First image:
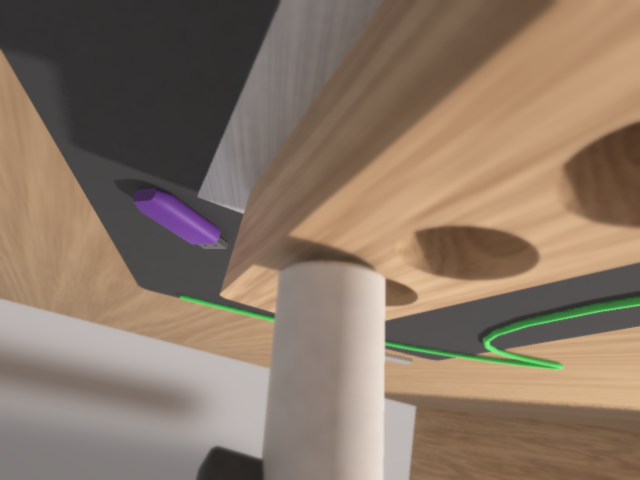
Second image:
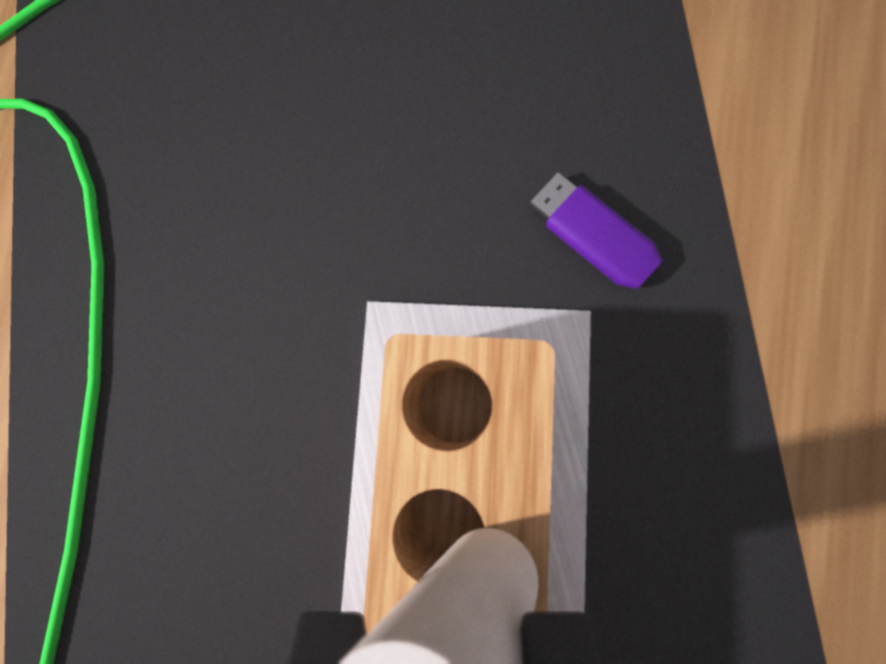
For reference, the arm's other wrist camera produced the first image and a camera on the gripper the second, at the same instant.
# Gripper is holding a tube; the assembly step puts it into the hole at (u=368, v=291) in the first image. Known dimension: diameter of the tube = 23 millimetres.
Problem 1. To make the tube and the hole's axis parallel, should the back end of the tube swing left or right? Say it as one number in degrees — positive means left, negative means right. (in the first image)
7
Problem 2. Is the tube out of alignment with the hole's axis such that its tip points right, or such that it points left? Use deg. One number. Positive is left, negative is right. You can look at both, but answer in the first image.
7
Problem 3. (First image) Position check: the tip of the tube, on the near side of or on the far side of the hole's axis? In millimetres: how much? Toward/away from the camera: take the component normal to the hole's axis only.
Near side, 13 mm
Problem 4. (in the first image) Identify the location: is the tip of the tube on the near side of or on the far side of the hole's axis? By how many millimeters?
Near side, 13 mm
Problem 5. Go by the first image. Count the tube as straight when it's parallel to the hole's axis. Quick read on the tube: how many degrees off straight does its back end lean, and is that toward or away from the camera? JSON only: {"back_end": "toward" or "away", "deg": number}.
{"back_end": "away", "deg": 5}
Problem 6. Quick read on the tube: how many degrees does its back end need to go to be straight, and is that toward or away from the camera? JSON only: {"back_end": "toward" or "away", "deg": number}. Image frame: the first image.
{"back_end": "toward", "deg": 5}
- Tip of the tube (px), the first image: x=331, y=274
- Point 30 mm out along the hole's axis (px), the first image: x=348, y=421
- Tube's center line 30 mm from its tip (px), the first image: x=324, y=423
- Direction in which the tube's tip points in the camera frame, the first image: [0.06, -0.95, 0.32]
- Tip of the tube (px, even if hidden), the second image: x=490, y=576
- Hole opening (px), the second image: x=438, y=537
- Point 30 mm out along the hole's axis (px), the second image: x=422, y=577
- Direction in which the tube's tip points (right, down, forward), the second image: [0.25, 0.17, 0.95]
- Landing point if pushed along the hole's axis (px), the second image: x=490, y=574
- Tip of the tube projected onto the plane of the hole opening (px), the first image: x=333, y=267
